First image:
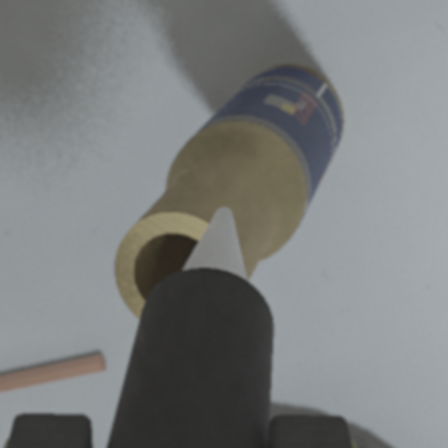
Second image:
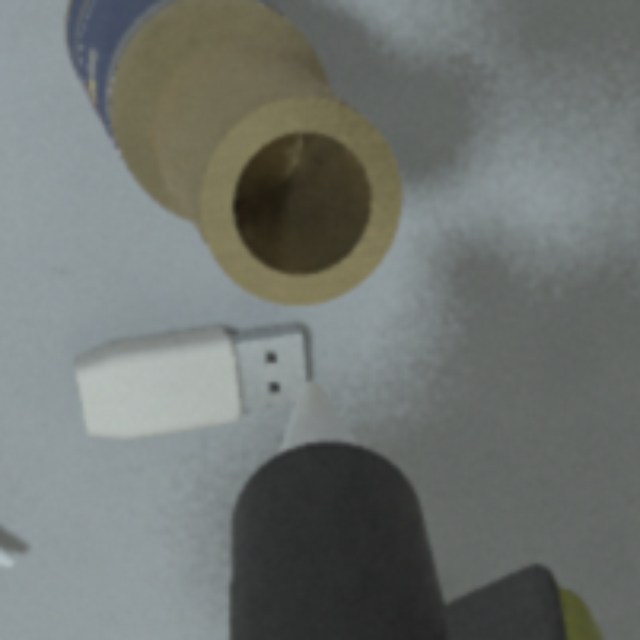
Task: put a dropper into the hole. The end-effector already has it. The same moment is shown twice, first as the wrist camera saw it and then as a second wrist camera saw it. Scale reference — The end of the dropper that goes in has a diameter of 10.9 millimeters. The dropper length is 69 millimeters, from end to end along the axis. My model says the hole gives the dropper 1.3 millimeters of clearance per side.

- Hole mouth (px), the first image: [176, 276]
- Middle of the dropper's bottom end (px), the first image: [224, 214]
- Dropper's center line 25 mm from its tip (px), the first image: [210, 304]
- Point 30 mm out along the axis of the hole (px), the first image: [115, 361]
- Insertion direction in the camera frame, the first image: [0.24, -0.46, 0.85]
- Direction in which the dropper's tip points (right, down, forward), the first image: [0.09, -0.57, 0.82]
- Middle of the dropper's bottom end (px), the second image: [312, 392]
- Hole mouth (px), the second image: [303, 205]
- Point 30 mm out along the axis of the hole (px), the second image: [388, 303]
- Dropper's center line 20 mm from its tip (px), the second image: [321, 476]
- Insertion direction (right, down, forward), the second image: [-0.26, -0.50, 0.83]
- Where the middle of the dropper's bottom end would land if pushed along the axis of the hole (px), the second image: [293, 362]
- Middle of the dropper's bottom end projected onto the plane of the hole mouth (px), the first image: [236, 197]

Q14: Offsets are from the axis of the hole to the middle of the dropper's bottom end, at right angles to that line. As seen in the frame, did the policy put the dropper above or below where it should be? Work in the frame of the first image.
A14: Above

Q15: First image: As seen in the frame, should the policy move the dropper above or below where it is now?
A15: Below

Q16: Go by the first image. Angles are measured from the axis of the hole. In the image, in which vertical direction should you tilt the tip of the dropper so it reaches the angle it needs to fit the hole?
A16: Down

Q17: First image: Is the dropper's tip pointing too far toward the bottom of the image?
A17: No

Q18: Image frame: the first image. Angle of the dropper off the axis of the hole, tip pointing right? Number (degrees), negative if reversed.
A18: -9

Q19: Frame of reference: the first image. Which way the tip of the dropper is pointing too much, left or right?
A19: It points too much to the left.
